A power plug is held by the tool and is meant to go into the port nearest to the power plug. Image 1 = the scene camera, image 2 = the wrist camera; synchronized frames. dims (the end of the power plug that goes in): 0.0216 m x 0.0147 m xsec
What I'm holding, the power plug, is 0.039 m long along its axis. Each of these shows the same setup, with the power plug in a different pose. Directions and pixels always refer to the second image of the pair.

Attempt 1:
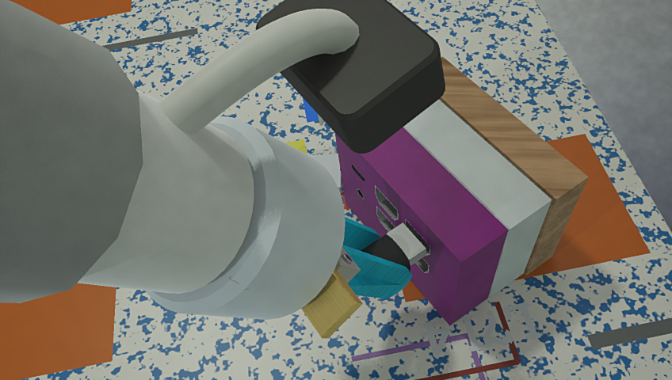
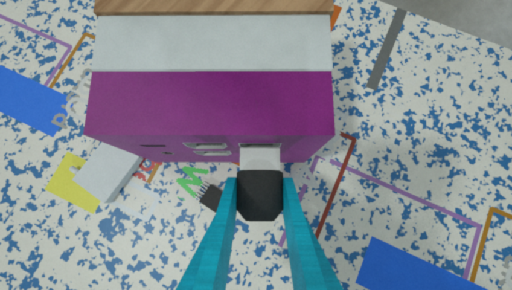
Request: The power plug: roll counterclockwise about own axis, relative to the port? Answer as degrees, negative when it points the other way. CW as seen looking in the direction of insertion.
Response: 0
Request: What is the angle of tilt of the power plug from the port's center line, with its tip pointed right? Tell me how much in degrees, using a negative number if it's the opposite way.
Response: 0
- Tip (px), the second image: (259, 150)
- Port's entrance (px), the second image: (259, 146)
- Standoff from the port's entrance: 2.3 mm

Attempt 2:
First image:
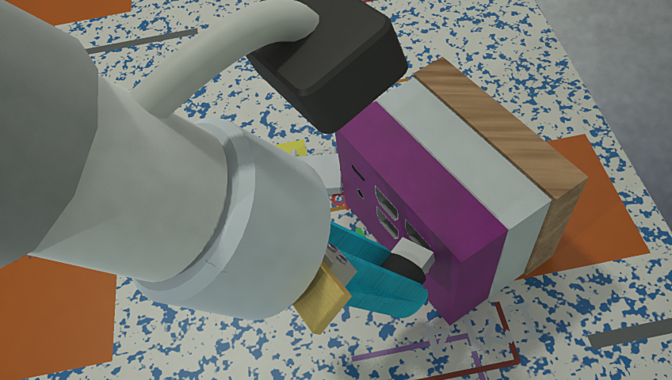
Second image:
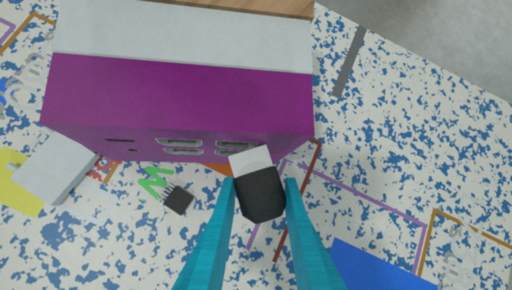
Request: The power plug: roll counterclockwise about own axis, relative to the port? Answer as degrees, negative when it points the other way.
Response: 10
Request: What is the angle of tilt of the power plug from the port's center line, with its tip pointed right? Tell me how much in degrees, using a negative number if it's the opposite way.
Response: -18
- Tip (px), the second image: (247, 152)
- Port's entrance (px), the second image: (236, 145)
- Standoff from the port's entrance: 3.4 mm
